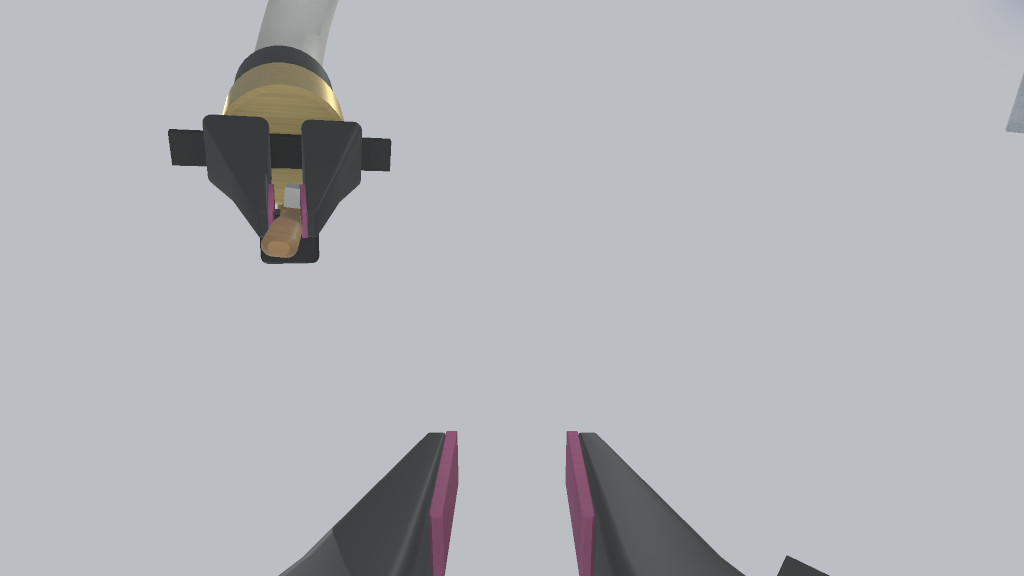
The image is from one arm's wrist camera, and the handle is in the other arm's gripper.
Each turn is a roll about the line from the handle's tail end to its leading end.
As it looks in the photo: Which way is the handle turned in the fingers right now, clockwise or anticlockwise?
clockwise
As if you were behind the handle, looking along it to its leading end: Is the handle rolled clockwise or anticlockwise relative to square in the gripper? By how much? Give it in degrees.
6.4 deg anticlockwise
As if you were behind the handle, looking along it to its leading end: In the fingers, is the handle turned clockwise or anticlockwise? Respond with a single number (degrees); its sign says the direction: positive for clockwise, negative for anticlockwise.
-6.4
